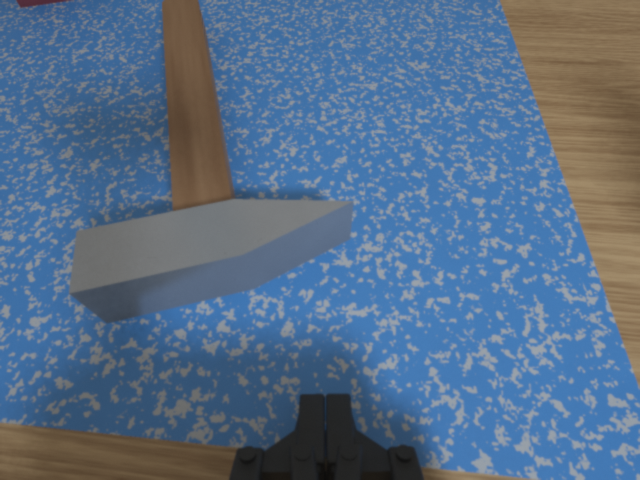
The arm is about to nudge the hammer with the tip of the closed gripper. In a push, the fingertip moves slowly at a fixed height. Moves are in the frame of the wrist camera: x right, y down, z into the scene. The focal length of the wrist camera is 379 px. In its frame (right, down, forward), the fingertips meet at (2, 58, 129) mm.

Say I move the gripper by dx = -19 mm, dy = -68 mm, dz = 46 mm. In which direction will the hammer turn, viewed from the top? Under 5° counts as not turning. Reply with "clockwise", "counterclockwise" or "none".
counterclockwise
